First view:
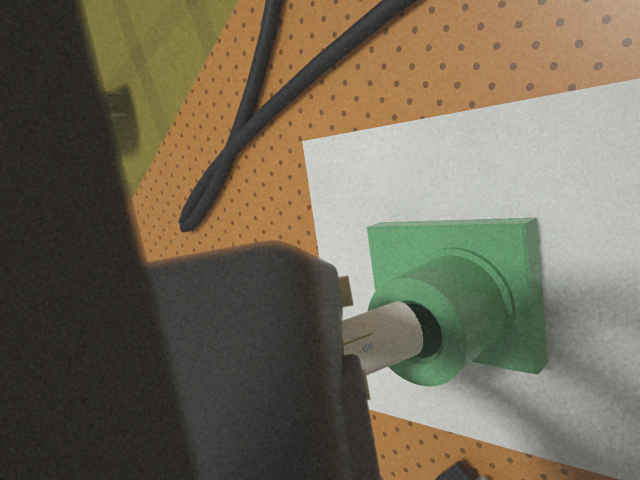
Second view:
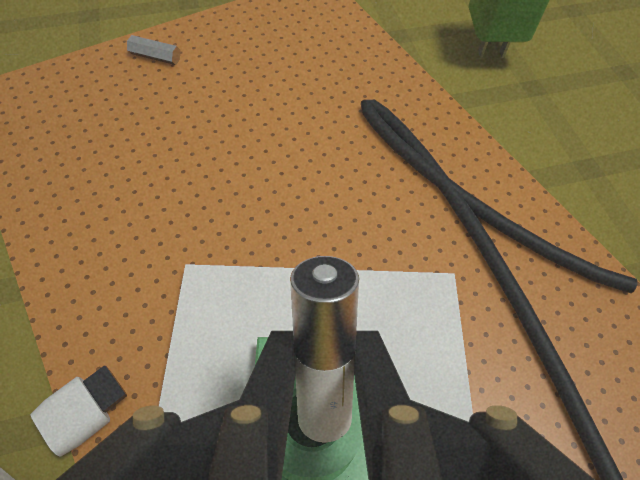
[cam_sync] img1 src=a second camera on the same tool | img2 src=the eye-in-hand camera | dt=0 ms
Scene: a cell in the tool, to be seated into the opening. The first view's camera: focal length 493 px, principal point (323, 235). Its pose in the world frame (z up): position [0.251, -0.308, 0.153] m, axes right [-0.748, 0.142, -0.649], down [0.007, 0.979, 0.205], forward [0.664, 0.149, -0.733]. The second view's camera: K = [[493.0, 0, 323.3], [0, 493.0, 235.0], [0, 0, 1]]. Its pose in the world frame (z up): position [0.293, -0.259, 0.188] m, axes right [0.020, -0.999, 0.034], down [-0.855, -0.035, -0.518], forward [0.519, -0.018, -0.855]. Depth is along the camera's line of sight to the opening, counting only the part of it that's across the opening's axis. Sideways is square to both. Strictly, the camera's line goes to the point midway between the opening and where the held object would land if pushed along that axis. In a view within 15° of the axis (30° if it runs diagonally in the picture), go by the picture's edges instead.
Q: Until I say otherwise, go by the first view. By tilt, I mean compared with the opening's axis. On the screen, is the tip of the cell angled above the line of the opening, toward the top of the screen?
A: No
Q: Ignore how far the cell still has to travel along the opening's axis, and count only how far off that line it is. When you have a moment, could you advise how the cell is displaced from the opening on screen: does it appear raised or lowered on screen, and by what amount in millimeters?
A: Raised, 2.0 mm
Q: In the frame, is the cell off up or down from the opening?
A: up
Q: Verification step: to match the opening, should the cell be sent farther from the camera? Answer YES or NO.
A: YES
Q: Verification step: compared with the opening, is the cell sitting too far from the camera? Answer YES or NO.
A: NO
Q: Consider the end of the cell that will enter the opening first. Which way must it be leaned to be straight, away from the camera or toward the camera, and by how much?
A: Away from the camera, 20°
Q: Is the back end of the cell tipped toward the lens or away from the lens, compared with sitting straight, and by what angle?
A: Away from the lens, 20°
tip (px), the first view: (406, 327)
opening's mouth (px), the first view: (413, 332)
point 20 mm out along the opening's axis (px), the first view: (370, 361)
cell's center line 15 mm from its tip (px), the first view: (357, 346)
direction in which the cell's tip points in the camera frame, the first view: [0.88, -0.23, 0.42]
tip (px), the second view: (324, 418)
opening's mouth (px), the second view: (312, 416)
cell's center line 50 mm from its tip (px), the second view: (324, 276)
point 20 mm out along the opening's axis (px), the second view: (313, 399)
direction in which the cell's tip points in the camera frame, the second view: [0.00, 0.80, 0.59]
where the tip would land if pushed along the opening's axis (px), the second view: (324, 421)
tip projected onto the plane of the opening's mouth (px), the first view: (416, 321)
